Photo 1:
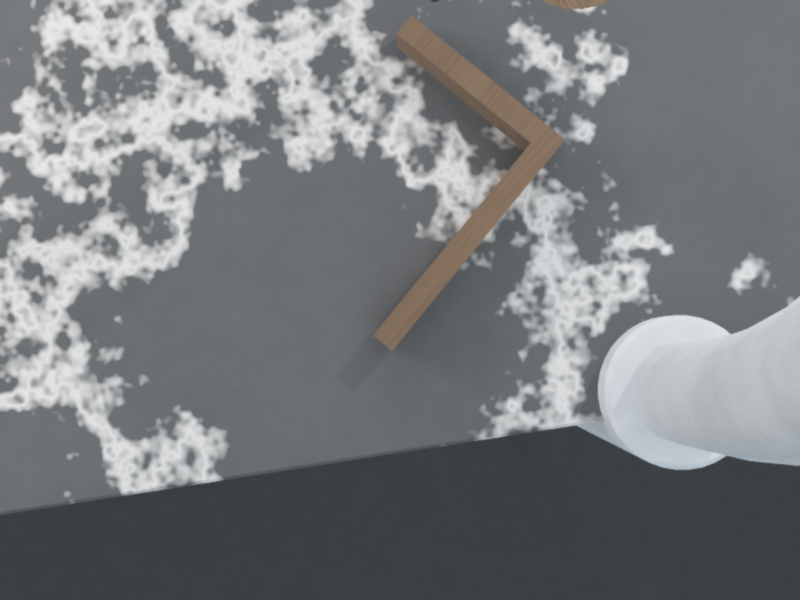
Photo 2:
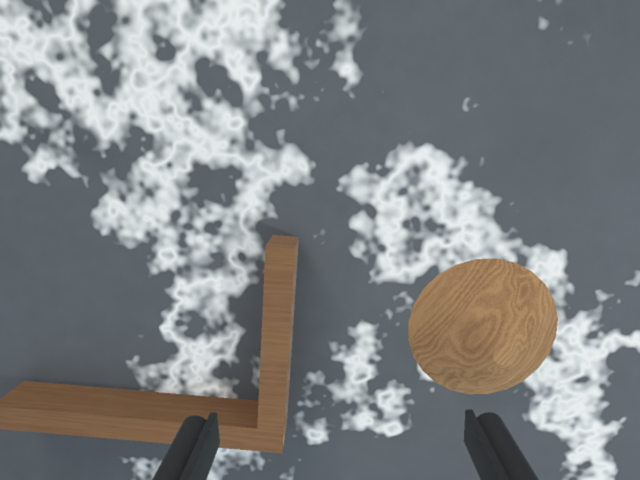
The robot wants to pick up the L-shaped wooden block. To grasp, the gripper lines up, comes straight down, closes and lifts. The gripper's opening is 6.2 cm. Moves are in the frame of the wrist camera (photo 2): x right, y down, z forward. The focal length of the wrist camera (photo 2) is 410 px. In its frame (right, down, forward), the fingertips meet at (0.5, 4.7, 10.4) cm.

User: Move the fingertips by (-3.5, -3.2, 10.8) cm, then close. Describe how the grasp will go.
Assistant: It's held firmly, and lifts cleanly.

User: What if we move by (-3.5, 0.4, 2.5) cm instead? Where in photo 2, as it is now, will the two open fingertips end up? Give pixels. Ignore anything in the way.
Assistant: (126, 402) and (322, 400)

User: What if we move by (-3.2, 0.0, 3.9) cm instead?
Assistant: (155, 376) and (331, 374)
